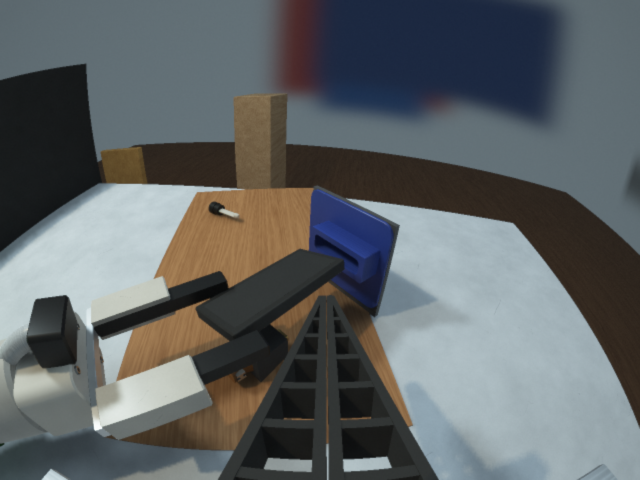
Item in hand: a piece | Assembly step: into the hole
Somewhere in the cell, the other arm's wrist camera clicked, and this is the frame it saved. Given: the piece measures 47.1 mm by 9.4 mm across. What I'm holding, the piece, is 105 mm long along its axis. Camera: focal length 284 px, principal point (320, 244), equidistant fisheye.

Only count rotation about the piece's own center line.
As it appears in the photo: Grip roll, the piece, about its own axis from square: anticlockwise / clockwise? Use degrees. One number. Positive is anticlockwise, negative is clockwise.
+13.8

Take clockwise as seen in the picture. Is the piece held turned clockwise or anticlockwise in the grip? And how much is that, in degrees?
anticlockwise, 13.8°

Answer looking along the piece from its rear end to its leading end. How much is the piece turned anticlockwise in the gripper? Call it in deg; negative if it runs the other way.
+13.8
